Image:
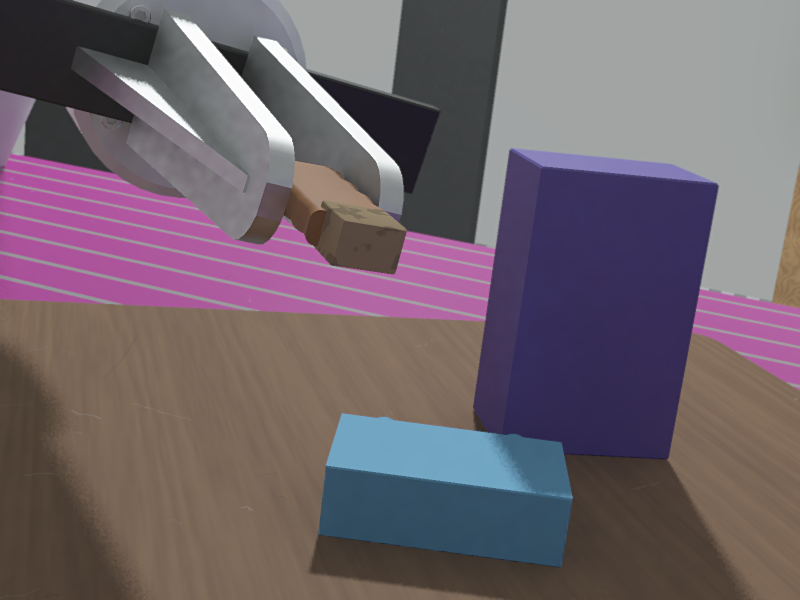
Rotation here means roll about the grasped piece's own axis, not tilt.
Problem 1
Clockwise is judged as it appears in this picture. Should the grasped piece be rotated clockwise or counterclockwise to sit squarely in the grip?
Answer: clockwise
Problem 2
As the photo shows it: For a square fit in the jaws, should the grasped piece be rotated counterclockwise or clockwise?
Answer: clockwise
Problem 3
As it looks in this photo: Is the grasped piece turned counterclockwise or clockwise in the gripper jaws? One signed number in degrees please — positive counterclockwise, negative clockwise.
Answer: 4.1
